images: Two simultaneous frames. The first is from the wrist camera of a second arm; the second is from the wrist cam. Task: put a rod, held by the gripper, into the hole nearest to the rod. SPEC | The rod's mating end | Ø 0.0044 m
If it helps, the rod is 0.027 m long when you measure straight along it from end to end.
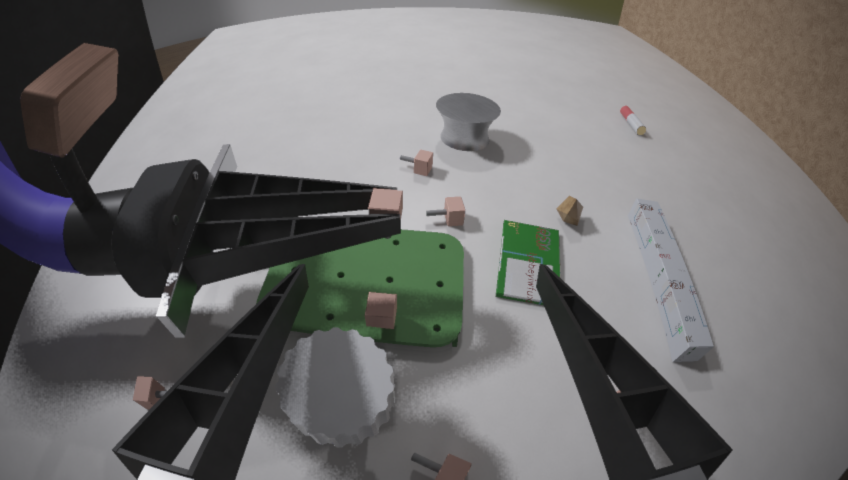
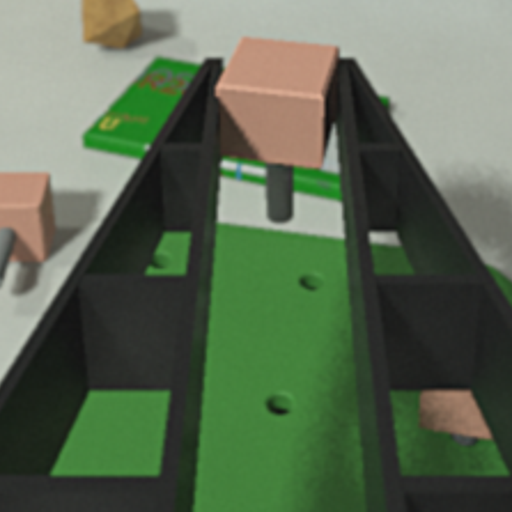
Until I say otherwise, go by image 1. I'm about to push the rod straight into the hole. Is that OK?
Yes. It's lined up and straight, so guide it straight in.
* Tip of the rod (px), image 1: [387, 236]
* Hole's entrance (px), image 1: [389, 279]
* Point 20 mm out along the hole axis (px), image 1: [388, 259]
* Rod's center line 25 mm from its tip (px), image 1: [386, 202]
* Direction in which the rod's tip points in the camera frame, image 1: [-0.03, 0.68, 0.74]
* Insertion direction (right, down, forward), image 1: [-0.03, 0.68, 0.73]
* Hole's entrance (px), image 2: [280, 403]
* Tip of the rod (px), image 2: [279, 216]
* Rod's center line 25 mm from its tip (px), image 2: [280, 78]
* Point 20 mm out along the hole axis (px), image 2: [280, 313]
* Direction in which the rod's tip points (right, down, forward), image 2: [0.00, 0.91, 0.42]
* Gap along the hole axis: 40 mm
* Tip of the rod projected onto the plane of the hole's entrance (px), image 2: [279, 403]
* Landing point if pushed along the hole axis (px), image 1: [389, 279]
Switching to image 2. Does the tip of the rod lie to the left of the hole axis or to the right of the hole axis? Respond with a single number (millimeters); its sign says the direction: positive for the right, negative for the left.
0
